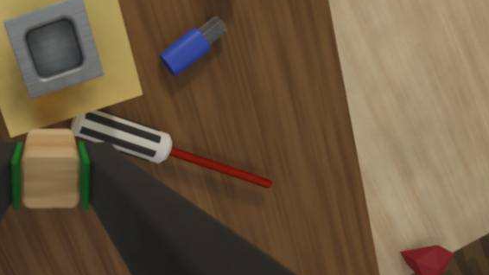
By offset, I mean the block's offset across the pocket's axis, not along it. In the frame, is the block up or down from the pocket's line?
It's down from the line in the frame.

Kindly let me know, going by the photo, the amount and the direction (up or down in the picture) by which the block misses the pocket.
Down, 38.5 mm

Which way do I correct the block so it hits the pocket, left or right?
right

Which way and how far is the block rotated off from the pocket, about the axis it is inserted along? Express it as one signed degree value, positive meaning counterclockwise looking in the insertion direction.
-18°

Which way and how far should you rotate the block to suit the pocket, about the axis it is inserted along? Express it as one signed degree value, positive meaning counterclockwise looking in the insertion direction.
+18°
